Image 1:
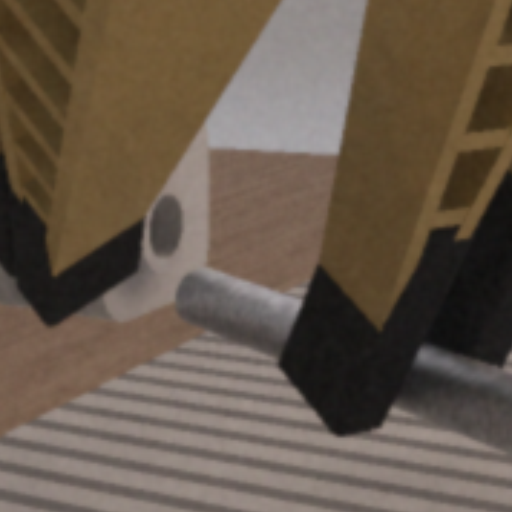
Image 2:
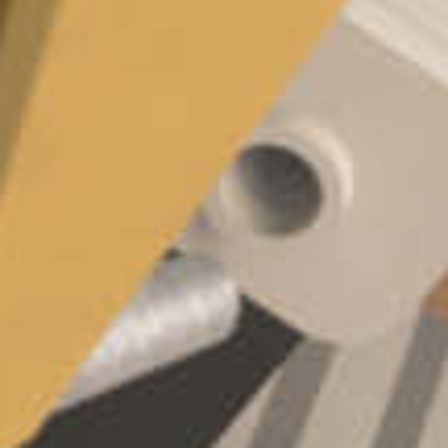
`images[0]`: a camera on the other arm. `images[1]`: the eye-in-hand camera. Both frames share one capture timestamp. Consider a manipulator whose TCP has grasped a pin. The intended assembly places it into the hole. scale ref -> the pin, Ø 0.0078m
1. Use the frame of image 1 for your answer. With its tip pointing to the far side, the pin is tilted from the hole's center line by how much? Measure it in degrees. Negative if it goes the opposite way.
26
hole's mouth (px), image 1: (166, 227)
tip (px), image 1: (199, 296)
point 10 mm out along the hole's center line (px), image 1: (232, 233)
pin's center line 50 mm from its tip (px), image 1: (465, 396)
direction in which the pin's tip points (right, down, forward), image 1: [-0.47, -0.29, 0.83]
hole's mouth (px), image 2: (270, 191)
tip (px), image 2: (201, 297)
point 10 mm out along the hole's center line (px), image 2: (235, 257)
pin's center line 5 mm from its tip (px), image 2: (162, 313)
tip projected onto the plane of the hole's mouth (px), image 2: (218, 265)
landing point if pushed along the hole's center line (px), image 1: (167, 292)
